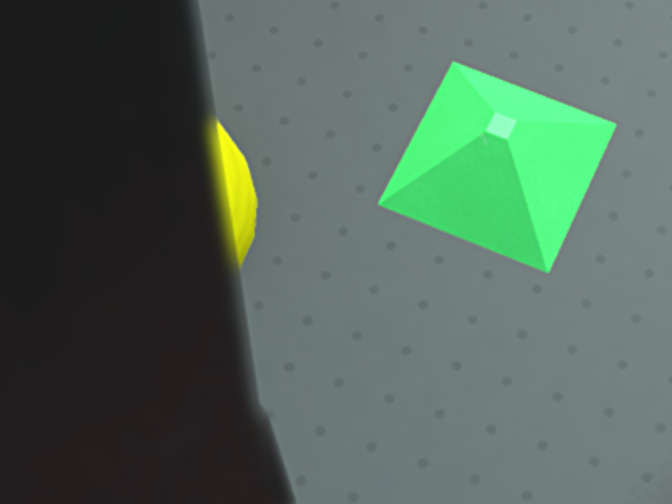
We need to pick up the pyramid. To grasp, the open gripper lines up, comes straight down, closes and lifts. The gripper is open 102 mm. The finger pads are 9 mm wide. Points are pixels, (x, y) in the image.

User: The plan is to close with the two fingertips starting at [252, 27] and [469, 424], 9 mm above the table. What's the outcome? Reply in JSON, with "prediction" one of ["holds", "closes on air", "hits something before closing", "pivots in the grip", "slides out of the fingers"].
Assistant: {"prediction": "closes on air"}
